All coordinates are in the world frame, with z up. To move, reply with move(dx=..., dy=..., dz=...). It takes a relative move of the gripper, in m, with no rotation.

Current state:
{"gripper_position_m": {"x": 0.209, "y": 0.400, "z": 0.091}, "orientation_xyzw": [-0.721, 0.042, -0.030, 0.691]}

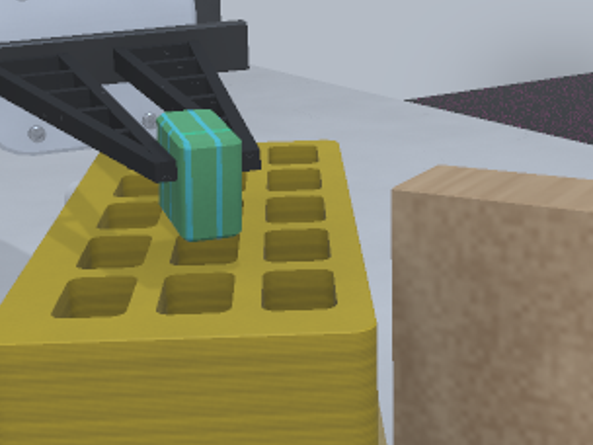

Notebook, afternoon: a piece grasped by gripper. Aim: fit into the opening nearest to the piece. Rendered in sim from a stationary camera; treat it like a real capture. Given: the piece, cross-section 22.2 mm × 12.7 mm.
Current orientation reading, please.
[-0.721, 0.042, -0.030, 0.691]
